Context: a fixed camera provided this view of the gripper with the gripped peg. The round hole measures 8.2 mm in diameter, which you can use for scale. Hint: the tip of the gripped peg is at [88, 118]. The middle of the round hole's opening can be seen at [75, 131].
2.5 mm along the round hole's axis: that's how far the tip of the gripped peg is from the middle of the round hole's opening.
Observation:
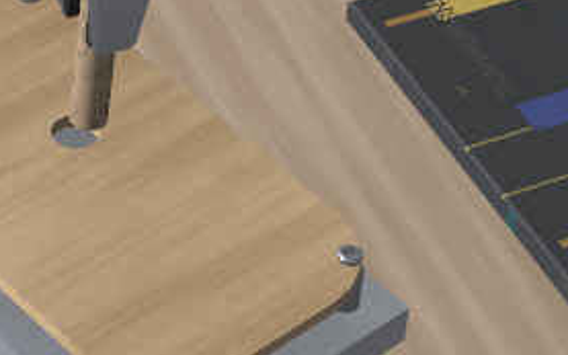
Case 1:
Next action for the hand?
Swing the gripped peg's rear end 2° to the left and 4° nearer to the camera, pivoting on its tip. Shift the gripped peg 2 mm to the left and 1 mm nearer to the camera. Then guide it straight in.
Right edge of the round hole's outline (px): [99, 132]
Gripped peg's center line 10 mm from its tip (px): [93, 72]
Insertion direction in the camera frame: [-0.04, 0.78, 0.63]
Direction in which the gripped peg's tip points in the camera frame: [-0.09, 0.81, 0.58]
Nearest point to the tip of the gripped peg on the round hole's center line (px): [75, 120]
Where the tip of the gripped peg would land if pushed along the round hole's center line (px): [88, 129]
